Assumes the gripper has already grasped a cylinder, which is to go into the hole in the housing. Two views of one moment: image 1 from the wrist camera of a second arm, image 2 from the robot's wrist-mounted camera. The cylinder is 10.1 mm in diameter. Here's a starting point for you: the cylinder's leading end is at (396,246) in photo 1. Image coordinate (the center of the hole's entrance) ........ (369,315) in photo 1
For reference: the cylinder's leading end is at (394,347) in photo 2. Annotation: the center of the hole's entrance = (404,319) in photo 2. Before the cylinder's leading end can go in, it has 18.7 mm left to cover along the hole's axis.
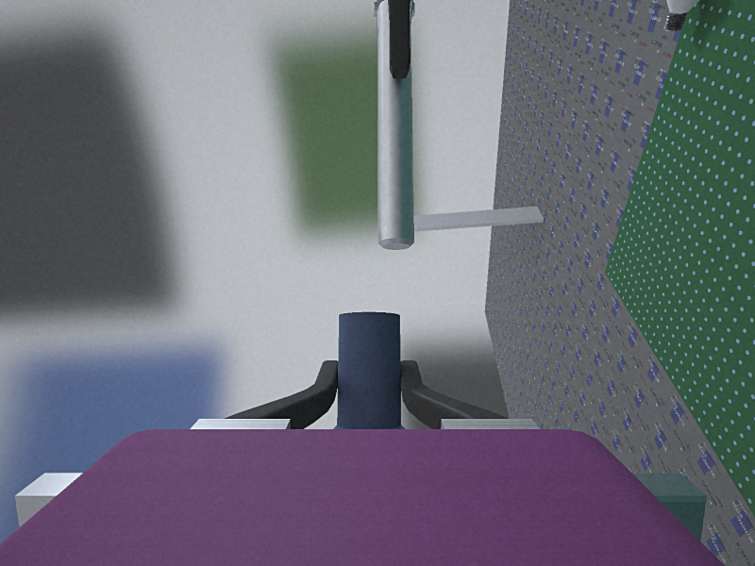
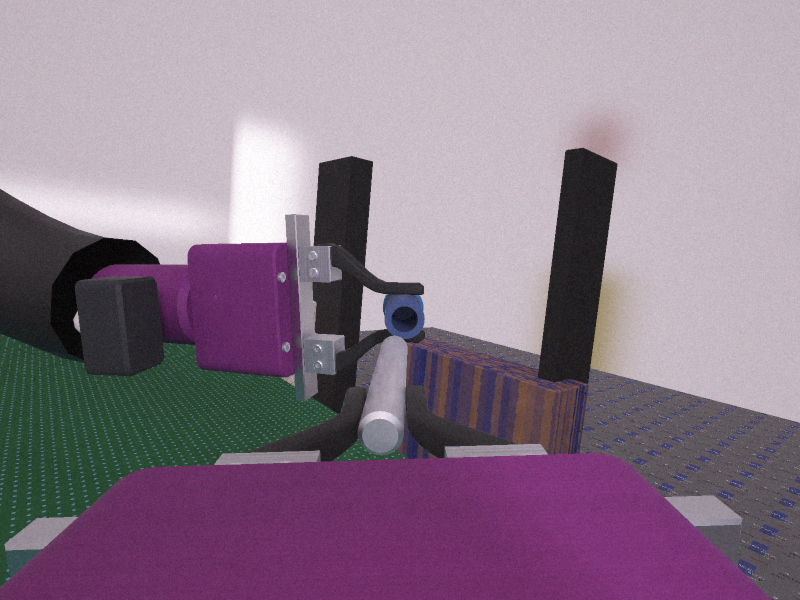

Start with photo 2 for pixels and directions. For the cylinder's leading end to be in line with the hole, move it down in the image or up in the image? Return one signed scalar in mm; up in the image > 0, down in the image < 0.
+7.5

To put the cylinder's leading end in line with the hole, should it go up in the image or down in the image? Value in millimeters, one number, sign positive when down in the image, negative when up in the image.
-7.5

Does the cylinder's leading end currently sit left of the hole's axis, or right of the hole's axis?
left

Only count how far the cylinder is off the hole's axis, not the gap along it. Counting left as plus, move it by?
-4.3 mm

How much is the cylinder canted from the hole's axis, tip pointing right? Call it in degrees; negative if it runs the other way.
+2

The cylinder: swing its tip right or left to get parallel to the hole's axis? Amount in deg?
left, 2°
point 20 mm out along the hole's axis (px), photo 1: (369,246)
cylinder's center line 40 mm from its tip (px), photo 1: (395,113)
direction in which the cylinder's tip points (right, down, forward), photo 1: [0.00, 0.99, -0.15]
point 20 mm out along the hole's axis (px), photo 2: (405,329)
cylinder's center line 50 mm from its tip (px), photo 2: (386,394)
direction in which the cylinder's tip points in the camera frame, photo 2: [0.03, -0.14, 0.99]
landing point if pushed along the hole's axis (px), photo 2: (394,336)
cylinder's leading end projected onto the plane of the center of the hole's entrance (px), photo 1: (396,313)

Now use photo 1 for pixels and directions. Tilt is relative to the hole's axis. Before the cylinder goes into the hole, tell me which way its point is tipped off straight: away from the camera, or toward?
Away

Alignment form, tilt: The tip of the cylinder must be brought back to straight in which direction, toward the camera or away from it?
The tip must be brought back 2° toward the camera.
